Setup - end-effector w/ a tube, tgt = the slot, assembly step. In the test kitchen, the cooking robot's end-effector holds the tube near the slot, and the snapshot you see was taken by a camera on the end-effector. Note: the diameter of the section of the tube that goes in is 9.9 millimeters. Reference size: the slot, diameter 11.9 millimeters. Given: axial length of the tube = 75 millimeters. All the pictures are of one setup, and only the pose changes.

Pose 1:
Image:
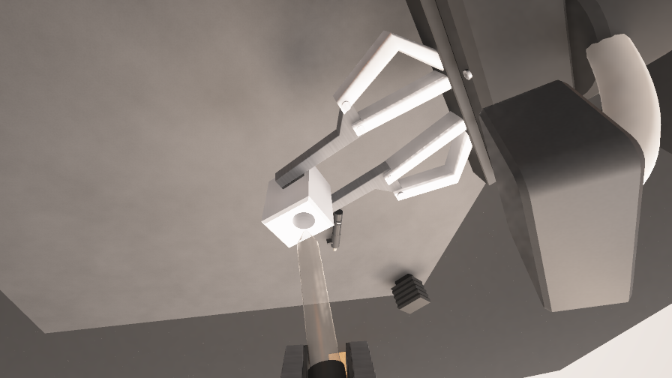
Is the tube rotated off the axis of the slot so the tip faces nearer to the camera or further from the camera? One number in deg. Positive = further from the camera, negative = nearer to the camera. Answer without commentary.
3
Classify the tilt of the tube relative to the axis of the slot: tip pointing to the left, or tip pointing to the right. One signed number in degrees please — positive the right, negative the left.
-6
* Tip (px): (305, 232)
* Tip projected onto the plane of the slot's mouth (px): (305, 215)
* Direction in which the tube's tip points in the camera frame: [-0.18, -0.55, 0.82]

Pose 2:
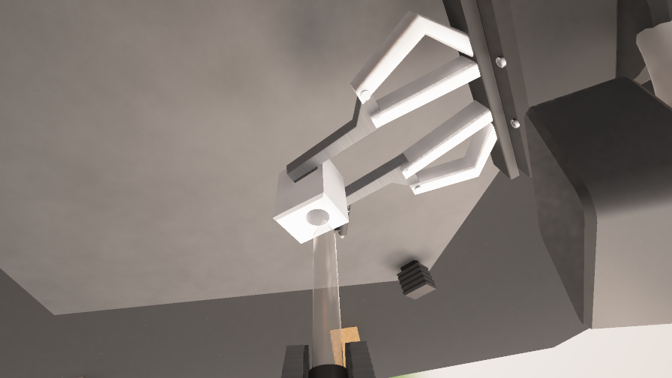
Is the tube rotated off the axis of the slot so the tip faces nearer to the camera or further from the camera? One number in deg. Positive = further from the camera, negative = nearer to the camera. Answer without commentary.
0
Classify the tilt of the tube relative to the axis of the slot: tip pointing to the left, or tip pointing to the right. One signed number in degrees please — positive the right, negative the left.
1
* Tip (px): (324, 221)
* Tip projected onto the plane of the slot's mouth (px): (323, 212)
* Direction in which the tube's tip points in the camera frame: [-0.05, -0.64, 0.76]
